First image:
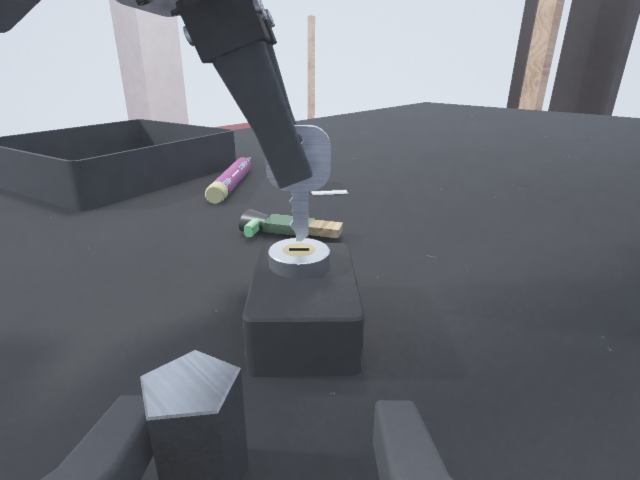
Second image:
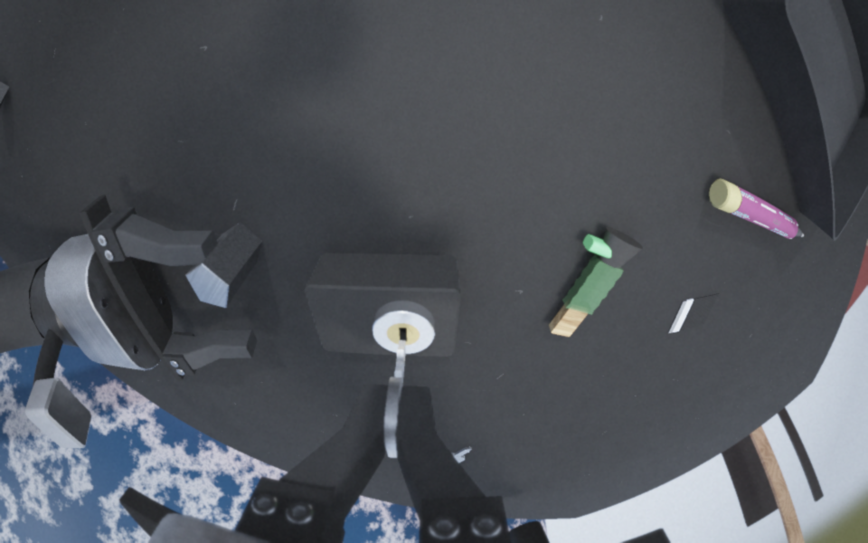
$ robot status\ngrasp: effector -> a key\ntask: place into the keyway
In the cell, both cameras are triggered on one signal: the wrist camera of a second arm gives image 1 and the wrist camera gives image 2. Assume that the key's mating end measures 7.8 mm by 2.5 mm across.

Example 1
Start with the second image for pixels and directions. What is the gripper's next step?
It's lined up and straight, so guide it straight in.
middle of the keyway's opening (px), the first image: [299, 249]
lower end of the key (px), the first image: [299, 240]
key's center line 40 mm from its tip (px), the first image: [298, 142]
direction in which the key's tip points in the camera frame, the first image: [-0.01, 0.92, 0.40]
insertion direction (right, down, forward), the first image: [-0.01, 0.92, 0.40]
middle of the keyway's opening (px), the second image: [403, 334]
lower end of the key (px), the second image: [402, 342]
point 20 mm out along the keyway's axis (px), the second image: [399, 374]
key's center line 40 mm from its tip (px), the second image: [394, 433]
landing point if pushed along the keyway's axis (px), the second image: [403, 334]
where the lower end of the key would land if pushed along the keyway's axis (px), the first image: [299, 249]
